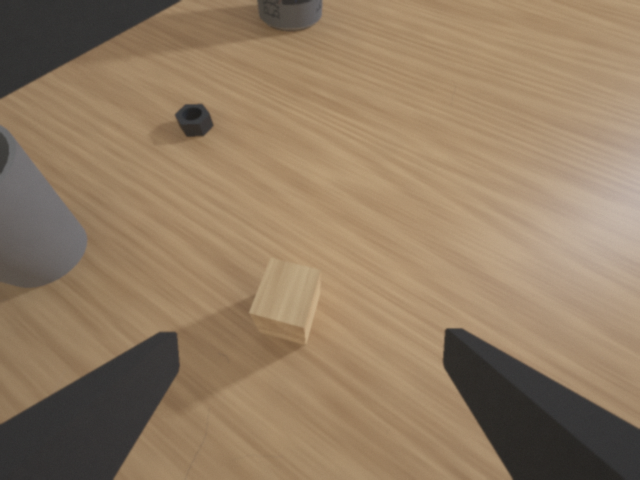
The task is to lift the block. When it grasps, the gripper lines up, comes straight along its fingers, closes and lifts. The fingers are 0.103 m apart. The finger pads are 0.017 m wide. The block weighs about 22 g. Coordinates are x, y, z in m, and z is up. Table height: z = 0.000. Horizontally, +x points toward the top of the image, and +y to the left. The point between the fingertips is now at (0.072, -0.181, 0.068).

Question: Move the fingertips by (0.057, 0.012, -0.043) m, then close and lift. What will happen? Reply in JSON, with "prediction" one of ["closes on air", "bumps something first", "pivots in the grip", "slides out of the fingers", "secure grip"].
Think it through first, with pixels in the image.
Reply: Open fingertips: (206, 264) and (380, 263)
Their height above the table: 0.025 m
Way in: clear.
The fingers overlap it by 0.025 m from their tips.
Width at the pads: 0.033 m
Once gripped, the pads press on it about 5° from head-on.
Weight: about 22 g
Center of mass: (288, 303)
The pads can hold that.
Answer: {"prediction": "secure grip"}

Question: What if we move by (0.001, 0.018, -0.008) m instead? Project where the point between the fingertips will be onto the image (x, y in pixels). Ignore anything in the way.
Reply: (269, 348)

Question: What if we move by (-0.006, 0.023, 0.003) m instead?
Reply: (249, 362)
